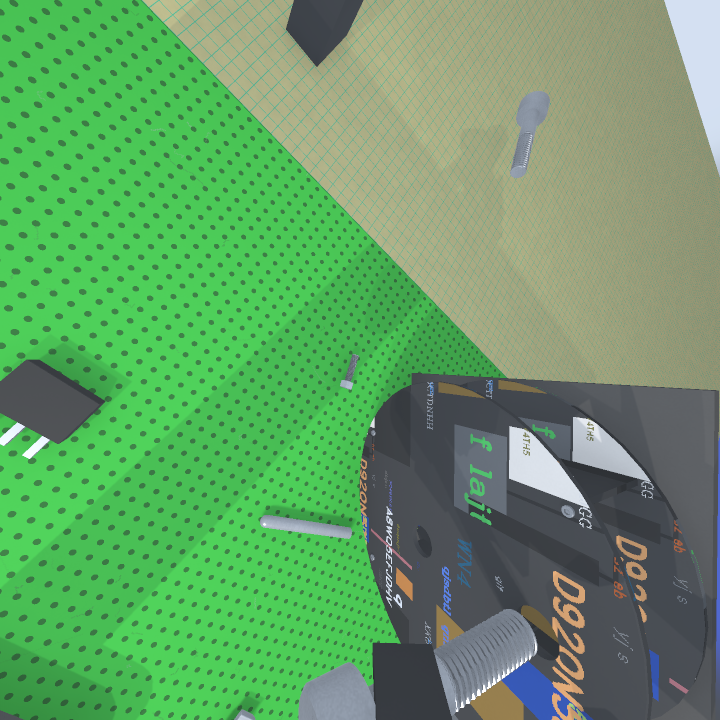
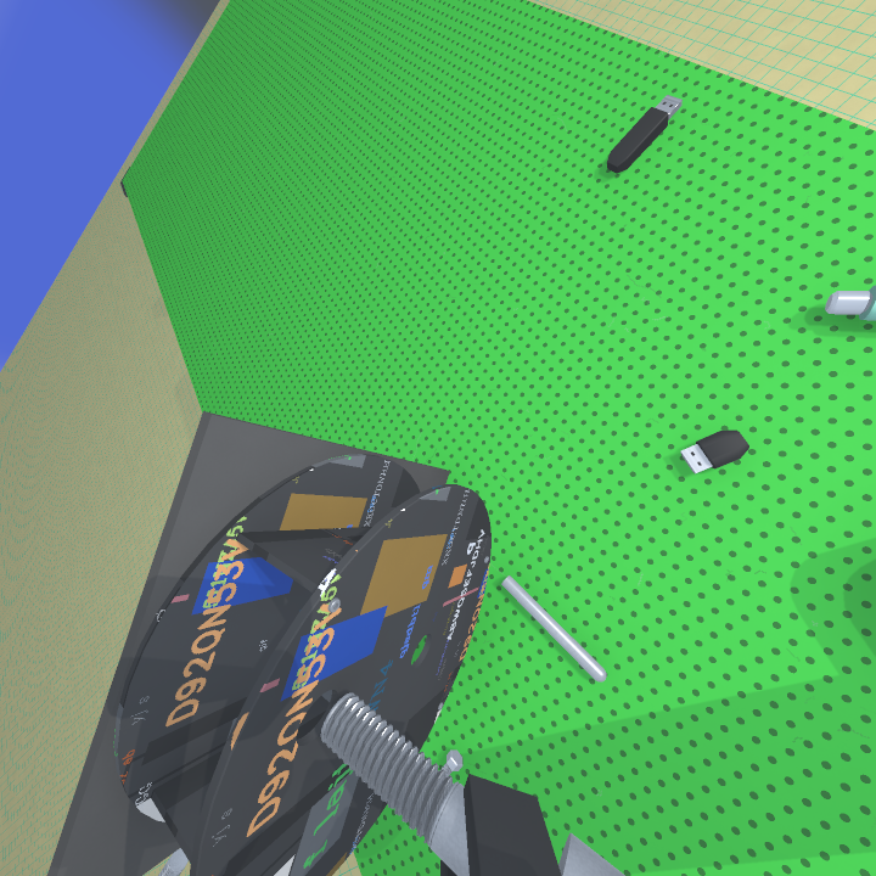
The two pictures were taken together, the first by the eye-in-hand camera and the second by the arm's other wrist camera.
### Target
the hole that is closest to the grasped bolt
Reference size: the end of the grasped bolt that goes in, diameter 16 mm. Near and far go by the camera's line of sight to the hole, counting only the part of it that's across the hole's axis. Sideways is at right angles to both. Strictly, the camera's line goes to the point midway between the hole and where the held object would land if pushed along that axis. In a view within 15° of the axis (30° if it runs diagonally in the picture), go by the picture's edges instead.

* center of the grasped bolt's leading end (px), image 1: (519, 631)
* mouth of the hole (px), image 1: (536, 631)
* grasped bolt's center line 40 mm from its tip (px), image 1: (446, 678)
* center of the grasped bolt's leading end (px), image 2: (338, 715)
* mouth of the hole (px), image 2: (318, 717)
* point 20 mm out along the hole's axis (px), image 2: (362, 757)
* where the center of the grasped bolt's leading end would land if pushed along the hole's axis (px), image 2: (328, 707)
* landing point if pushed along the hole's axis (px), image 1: (526, 627)

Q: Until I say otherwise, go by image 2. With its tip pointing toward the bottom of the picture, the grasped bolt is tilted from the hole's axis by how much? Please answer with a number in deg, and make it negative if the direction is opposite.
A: -1

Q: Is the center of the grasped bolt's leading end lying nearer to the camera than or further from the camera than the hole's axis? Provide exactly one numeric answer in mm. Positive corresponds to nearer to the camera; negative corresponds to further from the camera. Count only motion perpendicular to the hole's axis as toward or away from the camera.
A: -2.2

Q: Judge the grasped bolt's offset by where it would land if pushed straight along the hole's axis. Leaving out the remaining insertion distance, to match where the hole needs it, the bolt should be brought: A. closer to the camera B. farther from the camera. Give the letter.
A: A

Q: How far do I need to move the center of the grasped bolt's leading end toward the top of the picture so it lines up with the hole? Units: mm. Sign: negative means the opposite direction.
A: -3.9

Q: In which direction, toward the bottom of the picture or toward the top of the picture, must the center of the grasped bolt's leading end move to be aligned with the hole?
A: down
